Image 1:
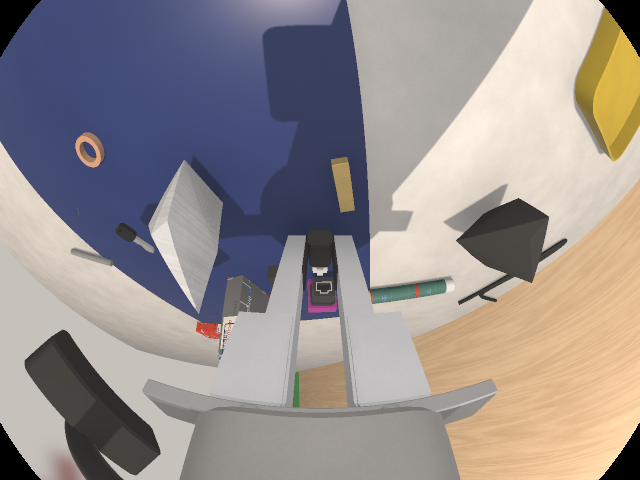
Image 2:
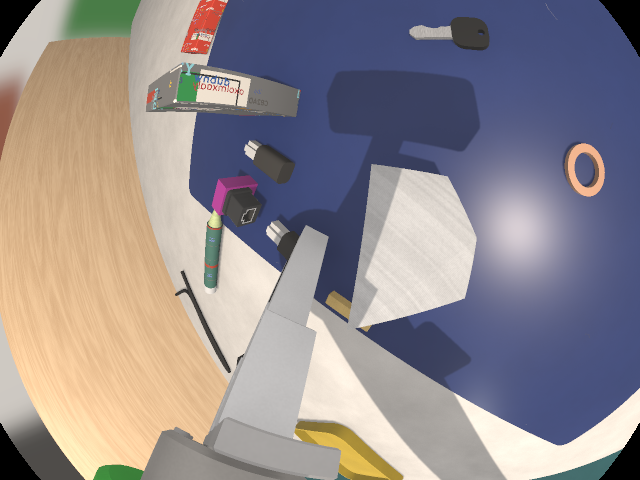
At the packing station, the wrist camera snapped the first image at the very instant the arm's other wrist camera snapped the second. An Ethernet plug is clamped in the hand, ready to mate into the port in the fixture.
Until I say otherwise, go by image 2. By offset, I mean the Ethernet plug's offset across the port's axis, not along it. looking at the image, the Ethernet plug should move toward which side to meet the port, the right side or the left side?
the left side
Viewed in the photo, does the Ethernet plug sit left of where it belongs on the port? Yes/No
No
